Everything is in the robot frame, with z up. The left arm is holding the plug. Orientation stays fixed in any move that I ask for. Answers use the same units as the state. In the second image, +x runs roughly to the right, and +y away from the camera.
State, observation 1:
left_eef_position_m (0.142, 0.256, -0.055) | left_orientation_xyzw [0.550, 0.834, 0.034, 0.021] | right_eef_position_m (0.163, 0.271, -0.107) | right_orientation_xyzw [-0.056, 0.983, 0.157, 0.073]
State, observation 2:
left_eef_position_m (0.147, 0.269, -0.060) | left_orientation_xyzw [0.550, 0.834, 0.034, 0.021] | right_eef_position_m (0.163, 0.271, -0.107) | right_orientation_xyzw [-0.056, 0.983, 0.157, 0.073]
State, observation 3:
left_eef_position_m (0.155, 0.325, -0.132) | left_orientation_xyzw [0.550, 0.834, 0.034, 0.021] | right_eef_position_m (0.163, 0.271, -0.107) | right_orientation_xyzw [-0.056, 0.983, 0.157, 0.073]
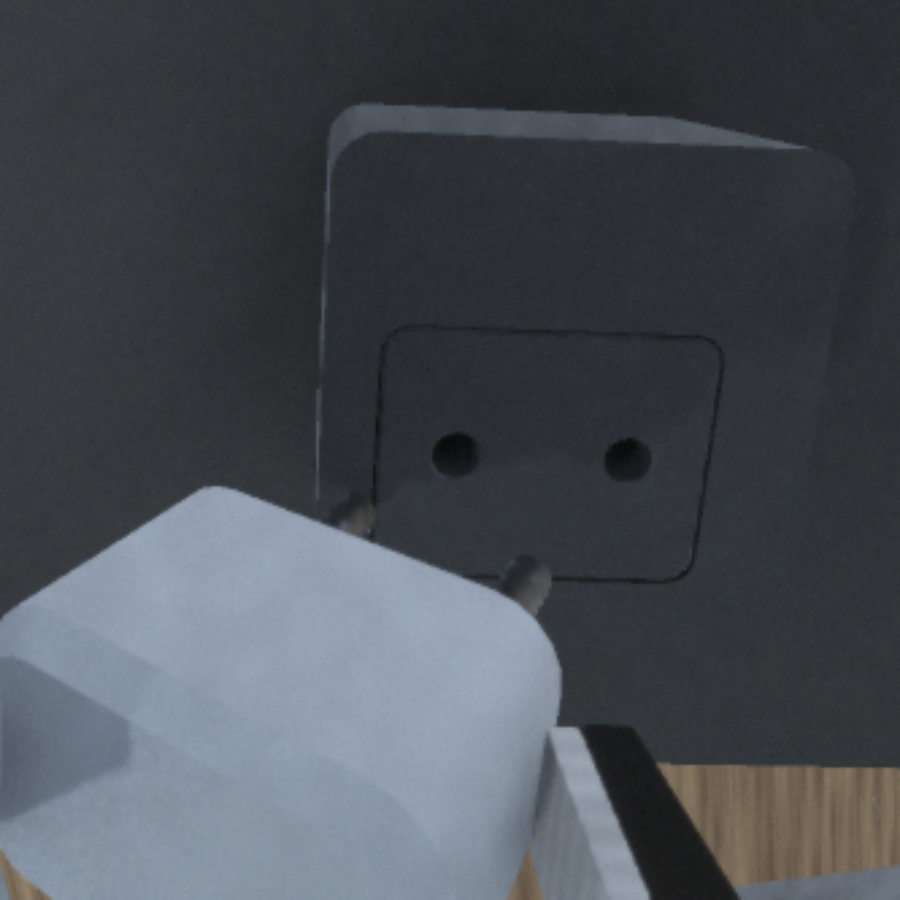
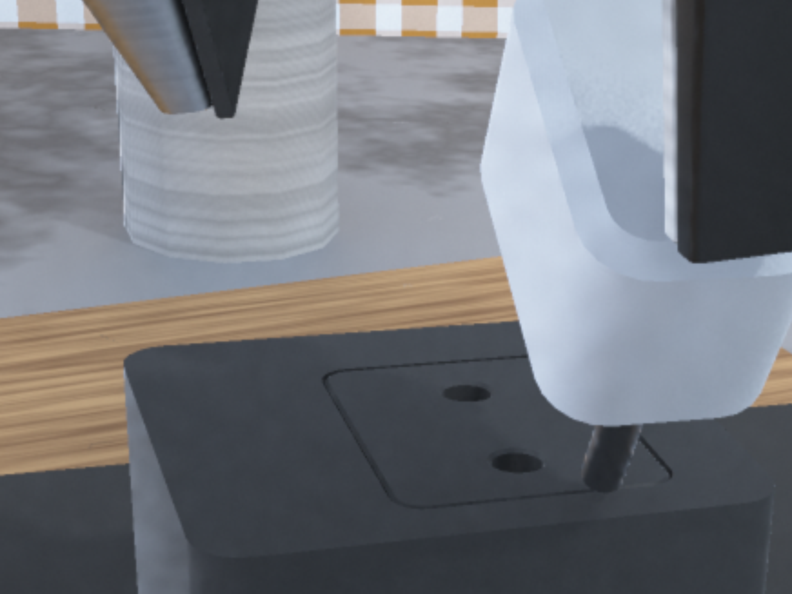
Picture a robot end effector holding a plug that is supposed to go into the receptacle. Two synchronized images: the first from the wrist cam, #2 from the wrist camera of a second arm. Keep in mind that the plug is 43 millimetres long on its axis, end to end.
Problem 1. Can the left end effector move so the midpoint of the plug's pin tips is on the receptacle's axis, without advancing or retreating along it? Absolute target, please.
(0.145, 0.333, -0.132)
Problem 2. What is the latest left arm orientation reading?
[0.550, 0.834, 0.034, 0.021]
